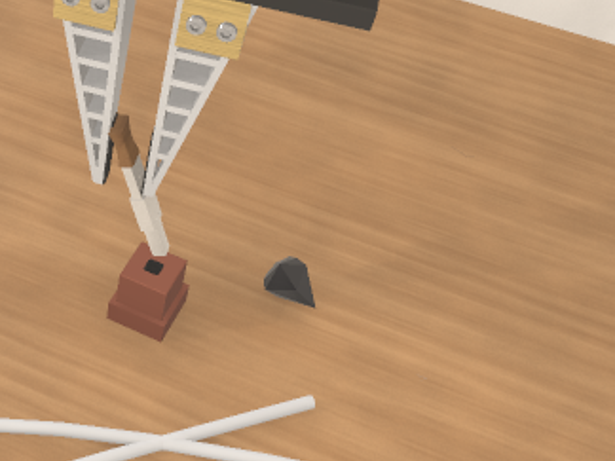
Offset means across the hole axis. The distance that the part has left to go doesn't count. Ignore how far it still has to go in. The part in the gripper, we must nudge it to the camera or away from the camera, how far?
To the camera, 1.6 mm.

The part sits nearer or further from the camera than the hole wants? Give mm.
Further, 1.6 mm.

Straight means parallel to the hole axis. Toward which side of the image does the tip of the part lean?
Right

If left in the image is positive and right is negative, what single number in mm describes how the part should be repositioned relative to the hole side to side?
+1.5 mm

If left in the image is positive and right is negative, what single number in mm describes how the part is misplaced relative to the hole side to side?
-1.5 mm

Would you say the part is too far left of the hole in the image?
No
